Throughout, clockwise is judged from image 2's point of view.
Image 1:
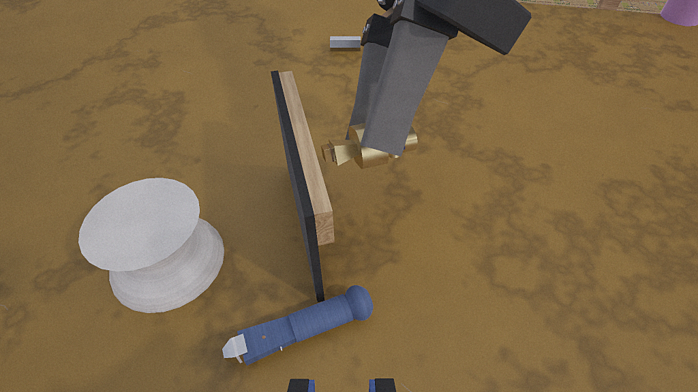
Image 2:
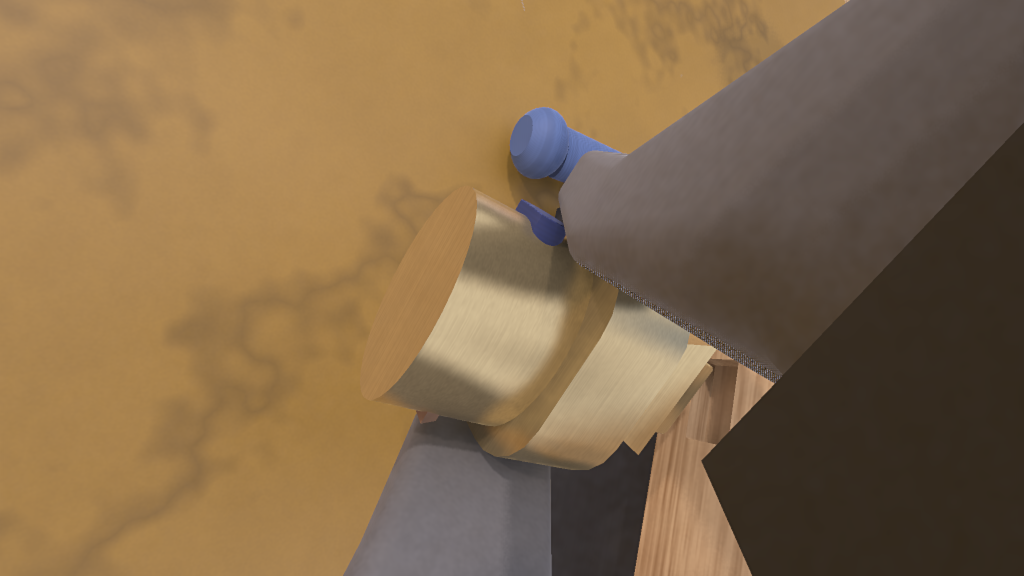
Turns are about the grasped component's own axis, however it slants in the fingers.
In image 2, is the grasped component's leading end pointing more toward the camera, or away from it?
away
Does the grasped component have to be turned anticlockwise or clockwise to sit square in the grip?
clockwise
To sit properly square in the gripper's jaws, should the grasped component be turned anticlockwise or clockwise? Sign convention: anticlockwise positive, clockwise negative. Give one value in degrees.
-6
